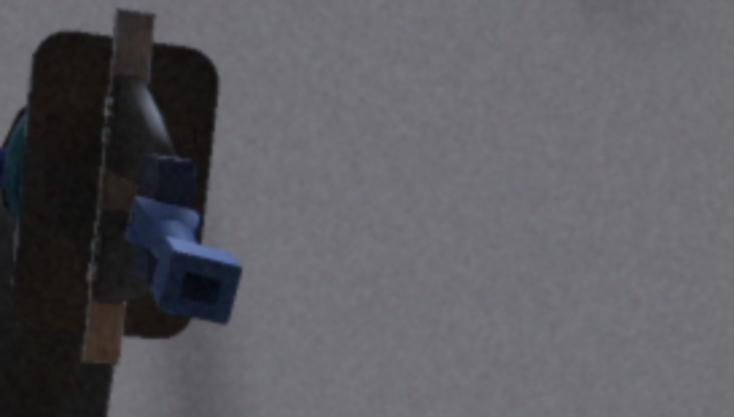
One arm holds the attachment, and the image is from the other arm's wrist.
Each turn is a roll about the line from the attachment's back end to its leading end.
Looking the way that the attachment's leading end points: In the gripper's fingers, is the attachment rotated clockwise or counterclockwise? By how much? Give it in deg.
Counterclockwise, 8°
